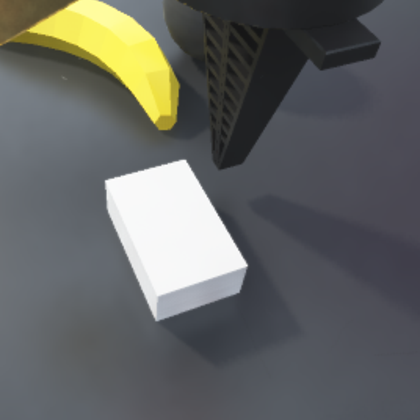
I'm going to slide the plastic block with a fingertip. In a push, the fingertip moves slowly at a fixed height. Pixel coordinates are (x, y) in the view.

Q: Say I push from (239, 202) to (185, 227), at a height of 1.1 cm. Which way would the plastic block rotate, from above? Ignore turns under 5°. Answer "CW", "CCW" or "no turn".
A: no turn
